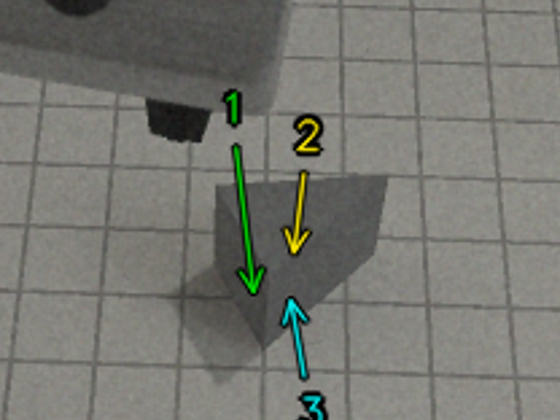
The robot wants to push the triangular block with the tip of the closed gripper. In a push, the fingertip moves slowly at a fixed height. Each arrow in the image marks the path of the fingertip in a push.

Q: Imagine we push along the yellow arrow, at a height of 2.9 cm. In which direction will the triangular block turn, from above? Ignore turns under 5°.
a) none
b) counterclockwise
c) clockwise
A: c
